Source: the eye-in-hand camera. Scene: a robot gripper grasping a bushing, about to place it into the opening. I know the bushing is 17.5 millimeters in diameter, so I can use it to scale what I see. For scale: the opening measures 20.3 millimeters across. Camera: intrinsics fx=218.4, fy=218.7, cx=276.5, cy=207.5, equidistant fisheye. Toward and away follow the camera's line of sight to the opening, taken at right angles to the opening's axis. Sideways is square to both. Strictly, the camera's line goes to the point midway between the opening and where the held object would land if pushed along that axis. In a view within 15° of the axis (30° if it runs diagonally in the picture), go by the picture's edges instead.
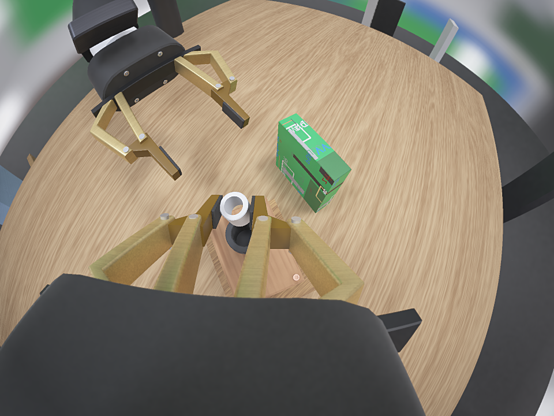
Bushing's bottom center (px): (240, 213)
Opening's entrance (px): (244, 233)
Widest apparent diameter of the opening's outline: 26 px
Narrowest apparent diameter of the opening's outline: 25 px
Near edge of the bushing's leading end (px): (244, 225)
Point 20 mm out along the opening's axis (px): (241, 226)
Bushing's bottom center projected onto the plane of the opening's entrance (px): (244, 225)
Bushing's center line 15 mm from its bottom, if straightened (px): (237, 204)

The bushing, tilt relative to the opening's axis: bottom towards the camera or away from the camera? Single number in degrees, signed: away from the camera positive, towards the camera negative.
0.4

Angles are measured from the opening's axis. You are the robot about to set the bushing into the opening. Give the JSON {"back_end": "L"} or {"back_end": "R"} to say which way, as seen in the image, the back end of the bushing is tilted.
{"back_end": "L"}

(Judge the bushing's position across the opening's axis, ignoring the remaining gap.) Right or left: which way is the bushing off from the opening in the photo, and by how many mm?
Right, 2.4 mm

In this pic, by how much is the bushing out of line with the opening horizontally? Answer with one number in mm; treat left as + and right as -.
-2.4 mm

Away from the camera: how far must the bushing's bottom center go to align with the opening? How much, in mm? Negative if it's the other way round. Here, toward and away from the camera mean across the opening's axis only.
-5.4
